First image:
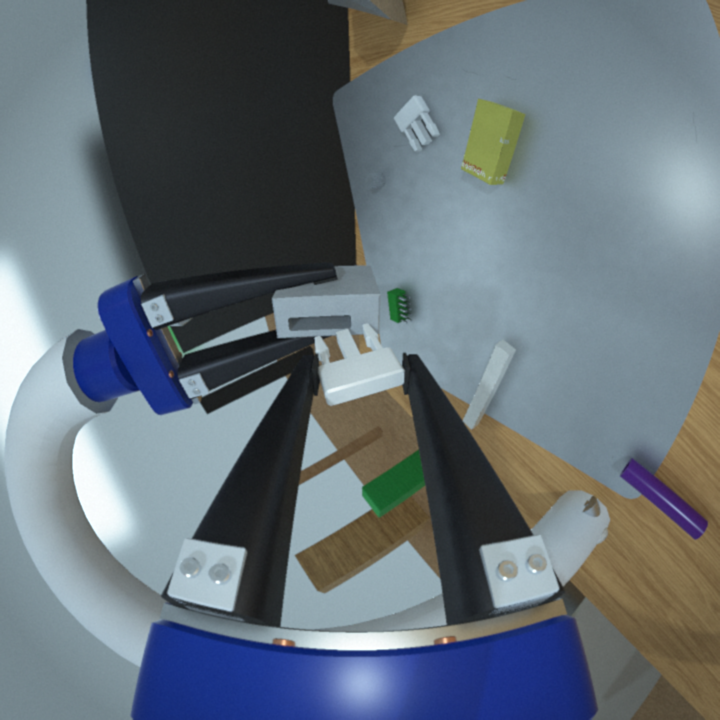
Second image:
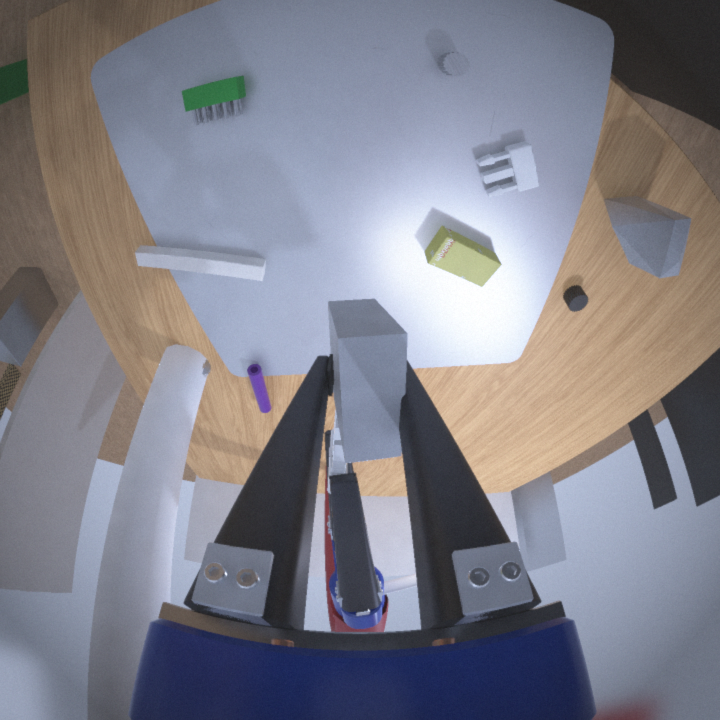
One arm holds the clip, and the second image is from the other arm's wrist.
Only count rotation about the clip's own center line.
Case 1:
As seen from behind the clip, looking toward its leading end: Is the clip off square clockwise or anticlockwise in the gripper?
anticlockwise

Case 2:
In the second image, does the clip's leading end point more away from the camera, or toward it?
toward

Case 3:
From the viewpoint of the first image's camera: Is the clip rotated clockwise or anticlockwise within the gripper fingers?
anticlockwise

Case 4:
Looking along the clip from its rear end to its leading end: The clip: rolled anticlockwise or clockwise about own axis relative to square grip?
anticlockwise
